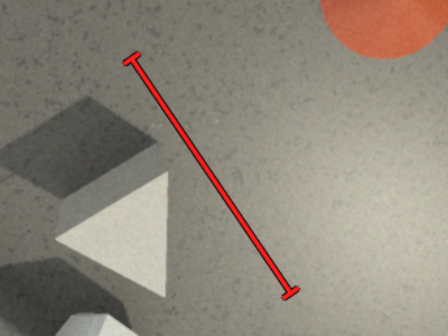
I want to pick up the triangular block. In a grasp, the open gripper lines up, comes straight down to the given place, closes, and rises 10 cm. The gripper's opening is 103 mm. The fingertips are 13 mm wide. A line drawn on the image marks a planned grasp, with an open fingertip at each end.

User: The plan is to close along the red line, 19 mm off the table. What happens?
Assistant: The fingers miss it, and close on air.
